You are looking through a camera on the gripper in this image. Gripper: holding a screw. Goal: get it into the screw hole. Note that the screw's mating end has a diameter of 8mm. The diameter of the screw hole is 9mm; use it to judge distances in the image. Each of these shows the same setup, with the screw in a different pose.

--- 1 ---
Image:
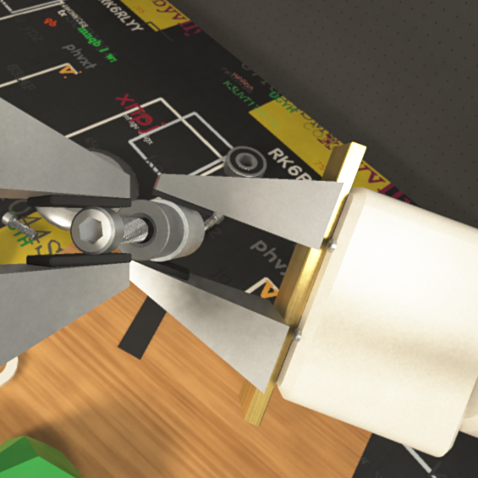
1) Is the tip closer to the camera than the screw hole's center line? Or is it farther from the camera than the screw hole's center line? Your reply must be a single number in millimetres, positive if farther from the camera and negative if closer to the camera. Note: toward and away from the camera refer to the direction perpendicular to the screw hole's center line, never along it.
0.0
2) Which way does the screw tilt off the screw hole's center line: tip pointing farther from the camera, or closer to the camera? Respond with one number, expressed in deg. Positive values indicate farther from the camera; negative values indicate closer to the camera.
0
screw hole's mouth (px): [139, 230]
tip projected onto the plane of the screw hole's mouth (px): [139, 230]

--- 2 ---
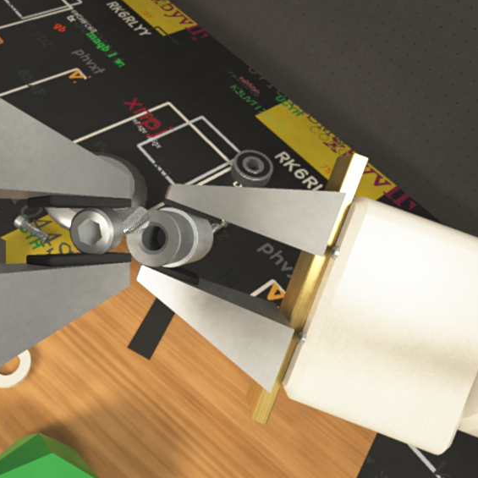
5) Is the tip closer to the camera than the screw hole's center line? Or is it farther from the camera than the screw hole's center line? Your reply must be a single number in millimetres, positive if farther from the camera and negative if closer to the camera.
0.4
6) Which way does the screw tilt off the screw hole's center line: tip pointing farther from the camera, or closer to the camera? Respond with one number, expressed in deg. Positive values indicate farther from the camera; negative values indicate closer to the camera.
-1
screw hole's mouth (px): [152, 238]
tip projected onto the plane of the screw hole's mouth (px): [151, 218]

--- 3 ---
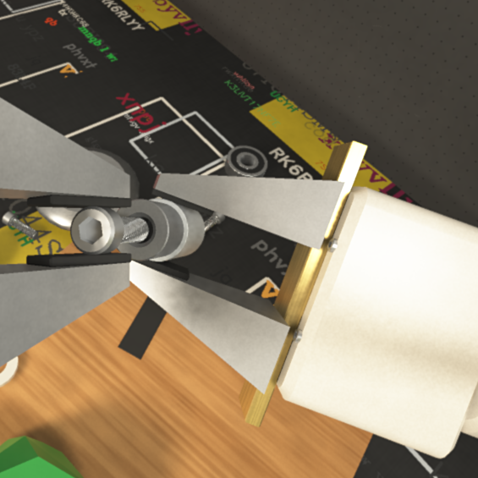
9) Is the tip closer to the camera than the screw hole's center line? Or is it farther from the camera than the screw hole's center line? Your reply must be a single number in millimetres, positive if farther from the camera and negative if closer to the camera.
0.0
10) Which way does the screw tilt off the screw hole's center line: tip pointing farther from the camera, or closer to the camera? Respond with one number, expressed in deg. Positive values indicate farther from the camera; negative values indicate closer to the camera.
0
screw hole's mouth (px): [139, 229]
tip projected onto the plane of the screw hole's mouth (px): [139, 229]

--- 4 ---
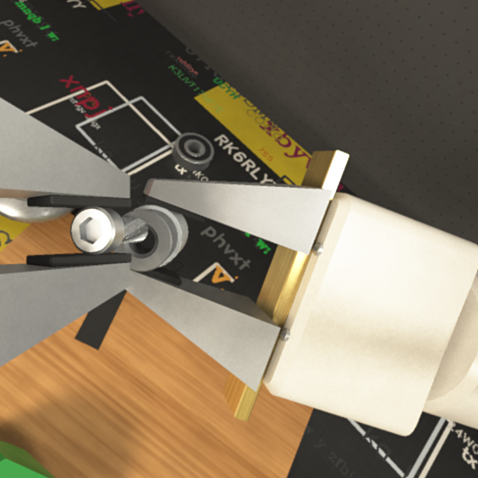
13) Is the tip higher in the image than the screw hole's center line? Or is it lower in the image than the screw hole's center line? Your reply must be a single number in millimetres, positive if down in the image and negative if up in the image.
-3.5
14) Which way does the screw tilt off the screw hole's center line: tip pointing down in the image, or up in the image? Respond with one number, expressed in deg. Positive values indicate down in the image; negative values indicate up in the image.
3
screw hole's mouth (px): [140, 240]
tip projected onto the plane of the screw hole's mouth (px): [137, 230]

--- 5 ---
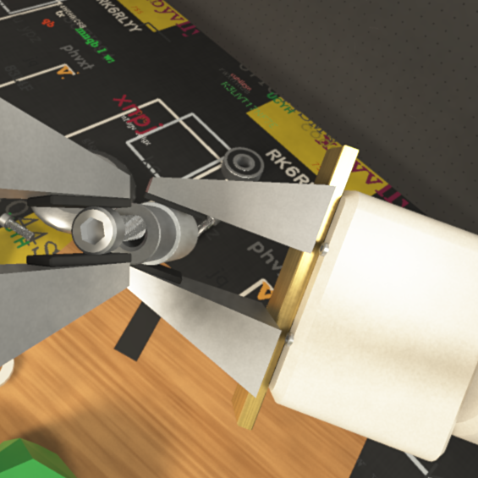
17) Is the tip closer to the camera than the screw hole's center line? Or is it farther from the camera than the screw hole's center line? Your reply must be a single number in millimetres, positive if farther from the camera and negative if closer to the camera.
-1.9
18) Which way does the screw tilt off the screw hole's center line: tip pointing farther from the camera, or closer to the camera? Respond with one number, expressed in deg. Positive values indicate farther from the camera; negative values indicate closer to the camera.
2
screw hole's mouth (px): [130, 233]
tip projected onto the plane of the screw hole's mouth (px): [136, 227]

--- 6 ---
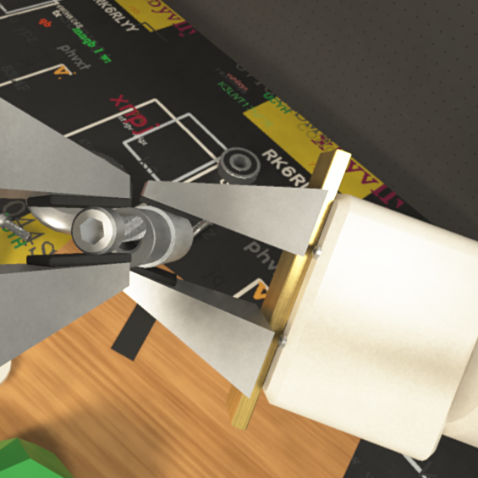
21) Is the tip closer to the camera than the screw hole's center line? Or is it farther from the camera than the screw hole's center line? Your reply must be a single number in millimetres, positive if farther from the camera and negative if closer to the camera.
-4.3
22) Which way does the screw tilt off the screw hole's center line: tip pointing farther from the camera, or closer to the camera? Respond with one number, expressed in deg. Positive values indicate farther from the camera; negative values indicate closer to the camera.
1
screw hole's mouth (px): [126, 237]
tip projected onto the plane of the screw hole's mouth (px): [138, 228]

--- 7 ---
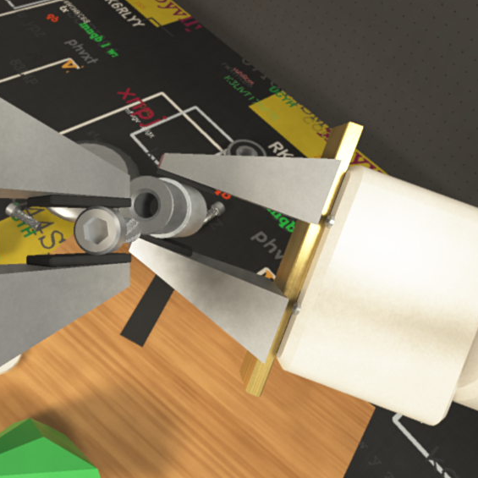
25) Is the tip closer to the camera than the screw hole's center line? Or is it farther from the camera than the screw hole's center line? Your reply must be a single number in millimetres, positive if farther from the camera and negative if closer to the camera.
1.7
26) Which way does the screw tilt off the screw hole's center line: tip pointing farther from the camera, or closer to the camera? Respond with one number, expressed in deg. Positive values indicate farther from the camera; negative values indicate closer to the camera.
6
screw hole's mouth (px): [144, 205]
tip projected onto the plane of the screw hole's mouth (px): [138, 230]

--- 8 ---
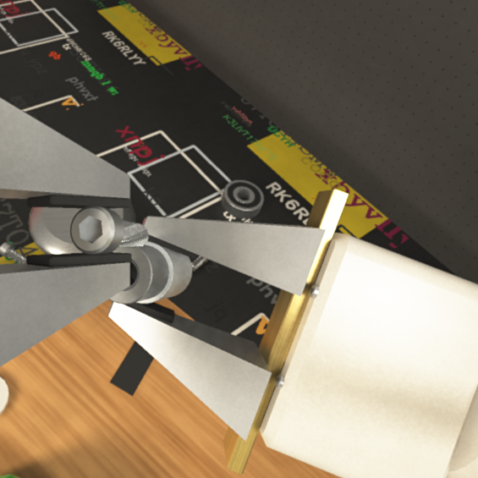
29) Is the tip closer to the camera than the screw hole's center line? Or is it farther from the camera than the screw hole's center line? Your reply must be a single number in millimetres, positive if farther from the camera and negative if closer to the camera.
-6.5
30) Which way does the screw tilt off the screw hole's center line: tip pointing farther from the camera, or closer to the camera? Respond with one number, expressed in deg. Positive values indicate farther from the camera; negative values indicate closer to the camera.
0
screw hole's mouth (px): [123, 273]
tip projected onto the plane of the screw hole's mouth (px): [142, 236]
